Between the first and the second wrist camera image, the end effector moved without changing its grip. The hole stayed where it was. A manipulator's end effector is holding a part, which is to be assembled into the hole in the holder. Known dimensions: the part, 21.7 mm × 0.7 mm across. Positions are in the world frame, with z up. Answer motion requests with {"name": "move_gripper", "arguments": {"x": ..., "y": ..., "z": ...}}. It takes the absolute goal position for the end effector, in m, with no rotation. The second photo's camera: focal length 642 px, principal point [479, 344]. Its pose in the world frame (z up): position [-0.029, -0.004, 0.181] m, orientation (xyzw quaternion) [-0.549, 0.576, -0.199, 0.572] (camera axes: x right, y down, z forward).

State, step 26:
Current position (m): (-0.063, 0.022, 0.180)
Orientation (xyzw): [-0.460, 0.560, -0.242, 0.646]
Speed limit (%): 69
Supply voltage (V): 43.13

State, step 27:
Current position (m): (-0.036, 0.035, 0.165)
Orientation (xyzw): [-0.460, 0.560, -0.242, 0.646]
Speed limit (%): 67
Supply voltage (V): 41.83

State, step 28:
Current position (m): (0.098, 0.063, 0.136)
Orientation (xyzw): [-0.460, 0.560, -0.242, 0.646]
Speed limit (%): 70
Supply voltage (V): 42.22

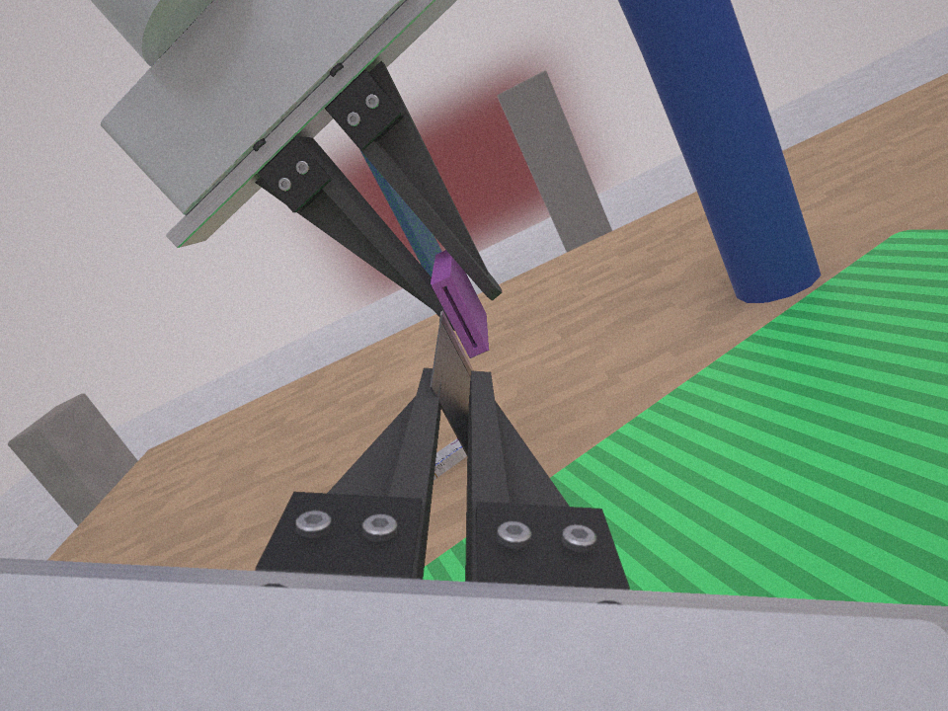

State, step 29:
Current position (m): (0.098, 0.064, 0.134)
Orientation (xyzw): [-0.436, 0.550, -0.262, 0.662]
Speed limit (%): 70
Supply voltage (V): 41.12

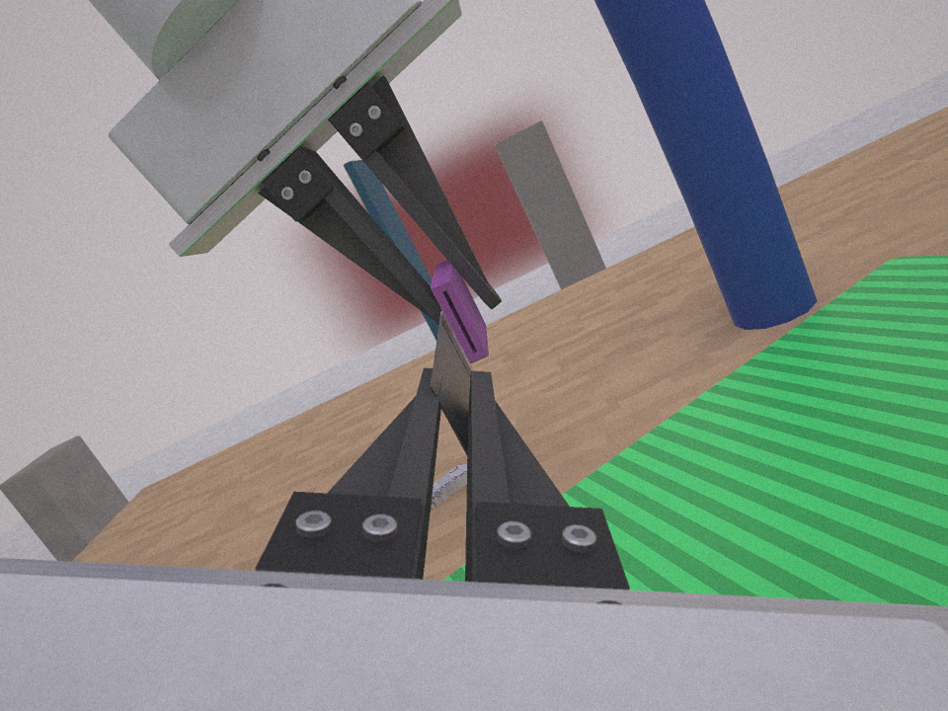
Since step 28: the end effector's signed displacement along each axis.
(0.000, 0.001, -0.002)
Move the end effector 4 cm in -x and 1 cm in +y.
{"name": "move_gripper", "arguments": {"x": 0.058, "y": 0.074, "z": 0.134}}
